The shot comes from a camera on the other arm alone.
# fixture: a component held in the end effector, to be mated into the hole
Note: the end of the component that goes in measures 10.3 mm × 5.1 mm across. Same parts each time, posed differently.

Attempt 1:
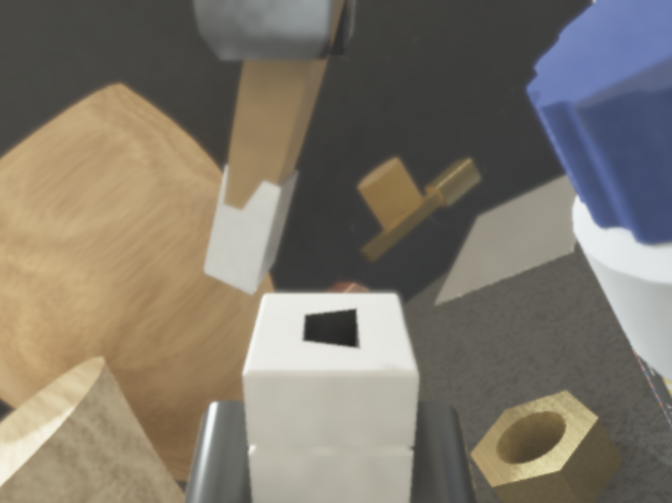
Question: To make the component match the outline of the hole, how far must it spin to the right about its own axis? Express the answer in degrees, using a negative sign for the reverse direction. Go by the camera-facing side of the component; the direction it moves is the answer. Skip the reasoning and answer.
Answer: 6
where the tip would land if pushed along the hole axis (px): (242, 327)

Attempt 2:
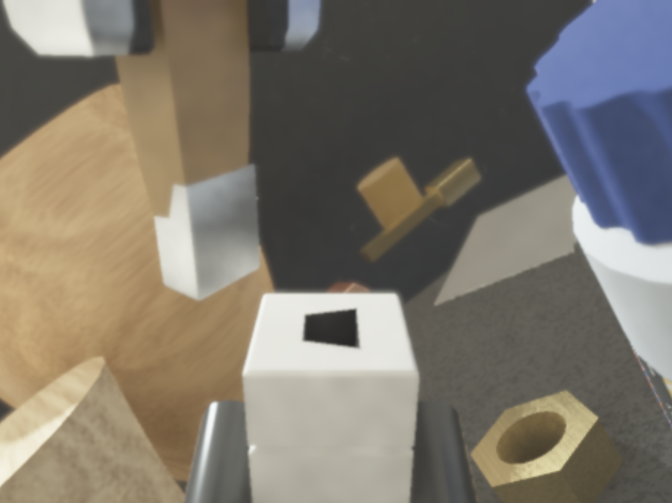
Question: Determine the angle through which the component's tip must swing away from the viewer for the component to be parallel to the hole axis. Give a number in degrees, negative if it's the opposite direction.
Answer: -2
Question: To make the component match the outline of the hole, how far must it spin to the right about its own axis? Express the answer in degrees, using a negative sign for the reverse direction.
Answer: 27
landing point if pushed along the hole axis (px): (214, 331)

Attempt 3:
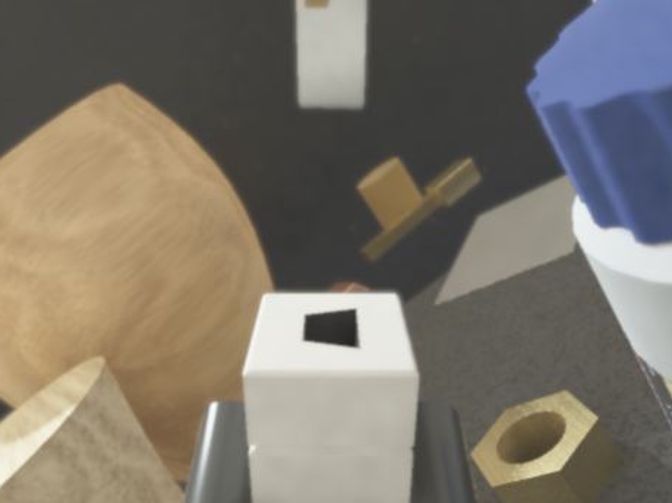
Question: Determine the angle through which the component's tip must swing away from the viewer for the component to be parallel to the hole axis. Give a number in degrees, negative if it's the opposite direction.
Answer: 0
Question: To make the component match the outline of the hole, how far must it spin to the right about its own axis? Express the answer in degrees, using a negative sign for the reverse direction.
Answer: 0
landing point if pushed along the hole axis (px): (330, 327)

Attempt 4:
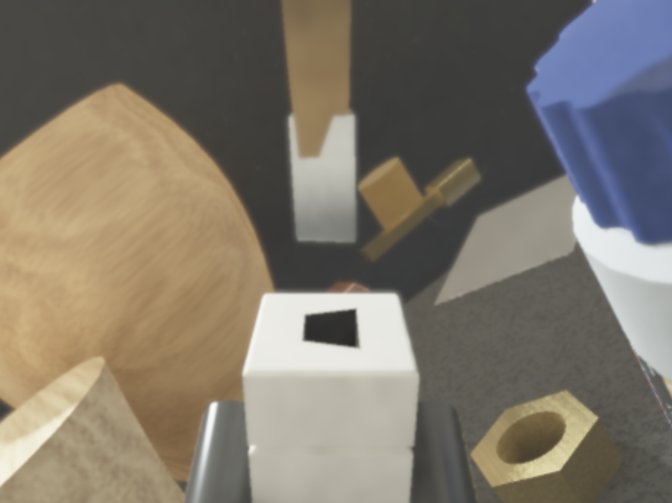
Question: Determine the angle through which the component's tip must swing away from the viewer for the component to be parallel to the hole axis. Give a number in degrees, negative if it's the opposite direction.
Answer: 2
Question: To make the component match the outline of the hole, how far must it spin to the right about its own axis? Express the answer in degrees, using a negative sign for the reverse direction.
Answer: 0
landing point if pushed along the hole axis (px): (326, 332)

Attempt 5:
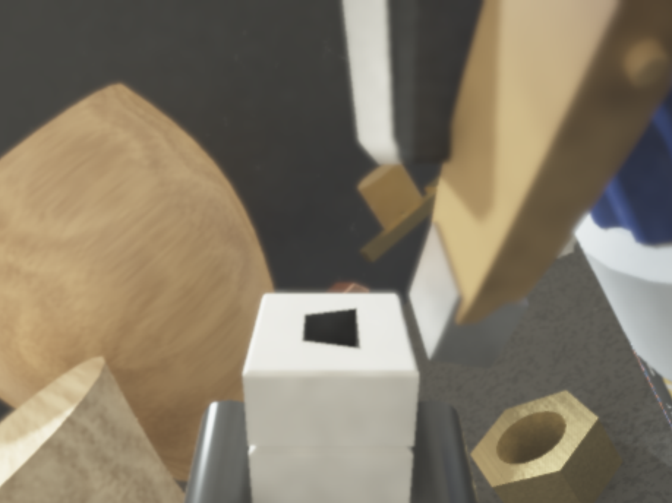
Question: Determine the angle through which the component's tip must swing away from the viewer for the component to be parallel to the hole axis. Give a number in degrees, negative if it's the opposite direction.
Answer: -34
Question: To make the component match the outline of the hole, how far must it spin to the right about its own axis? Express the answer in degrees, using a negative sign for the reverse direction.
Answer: -13
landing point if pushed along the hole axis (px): (442, 354)

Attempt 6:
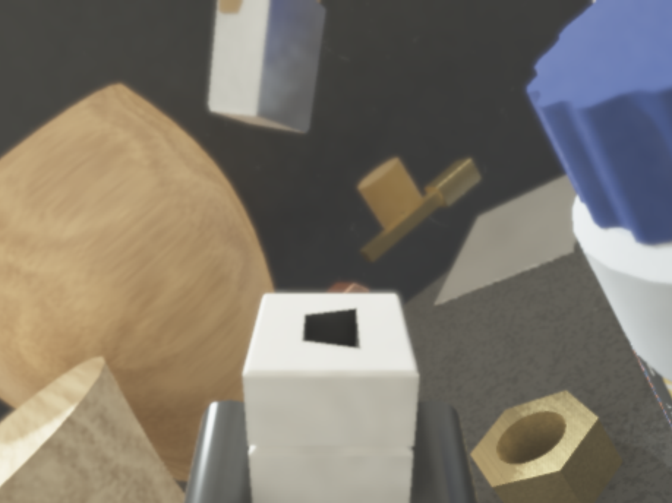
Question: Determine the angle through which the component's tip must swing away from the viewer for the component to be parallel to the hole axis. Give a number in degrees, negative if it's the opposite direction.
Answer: 10
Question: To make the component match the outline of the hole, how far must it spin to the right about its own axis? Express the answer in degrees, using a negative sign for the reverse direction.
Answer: 22
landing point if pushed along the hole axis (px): (268, 335)

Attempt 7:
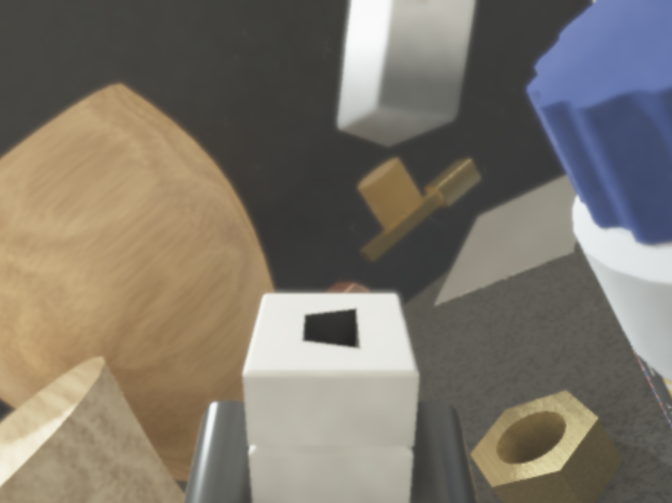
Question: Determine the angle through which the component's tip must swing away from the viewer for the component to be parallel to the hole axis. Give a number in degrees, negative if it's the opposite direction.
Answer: 20
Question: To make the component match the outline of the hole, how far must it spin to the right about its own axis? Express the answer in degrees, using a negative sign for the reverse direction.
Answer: -20
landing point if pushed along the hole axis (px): (377, 372)

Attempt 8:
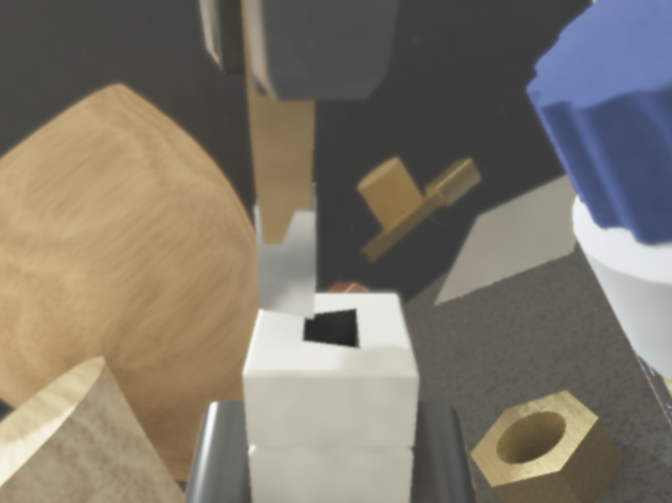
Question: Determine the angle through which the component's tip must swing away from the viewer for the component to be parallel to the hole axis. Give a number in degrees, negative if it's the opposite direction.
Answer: -3
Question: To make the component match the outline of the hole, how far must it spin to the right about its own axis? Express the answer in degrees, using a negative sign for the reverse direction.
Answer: 0
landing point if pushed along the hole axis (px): (289, 327)
